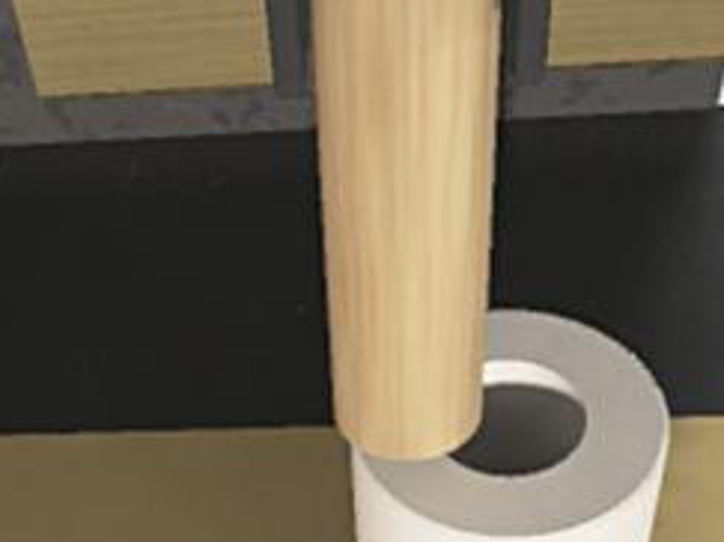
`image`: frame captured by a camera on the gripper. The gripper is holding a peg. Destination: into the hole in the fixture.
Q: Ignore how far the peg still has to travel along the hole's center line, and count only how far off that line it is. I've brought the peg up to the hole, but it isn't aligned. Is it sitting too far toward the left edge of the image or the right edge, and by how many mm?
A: The left edge, 7.3 mm
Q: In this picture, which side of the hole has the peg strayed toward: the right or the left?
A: It has strayed toward the left.
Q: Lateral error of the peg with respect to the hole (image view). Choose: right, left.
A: Left
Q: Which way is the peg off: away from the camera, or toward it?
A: toward
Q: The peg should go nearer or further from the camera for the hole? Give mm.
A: Further, 0.9 mm.
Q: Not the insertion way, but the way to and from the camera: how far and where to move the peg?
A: 0.9 mm farther from the camera
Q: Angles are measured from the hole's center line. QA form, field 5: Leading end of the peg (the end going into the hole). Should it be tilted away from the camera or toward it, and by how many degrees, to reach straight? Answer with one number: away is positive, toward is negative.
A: 5°
